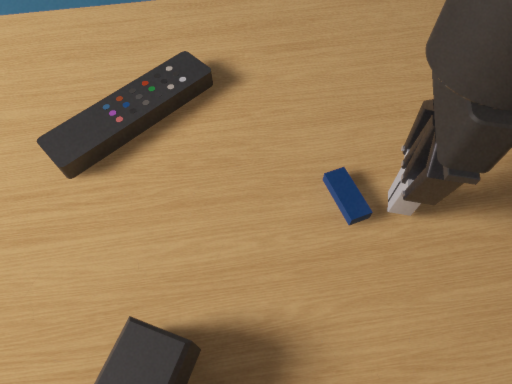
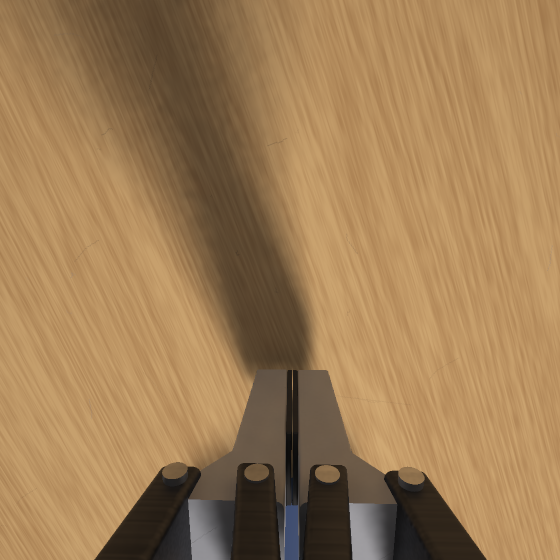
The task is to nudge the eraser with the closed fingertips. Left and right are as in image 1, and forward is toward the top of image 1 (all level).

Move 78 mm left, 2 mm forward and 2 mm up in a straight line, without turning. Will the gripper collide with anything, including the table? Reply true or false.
true
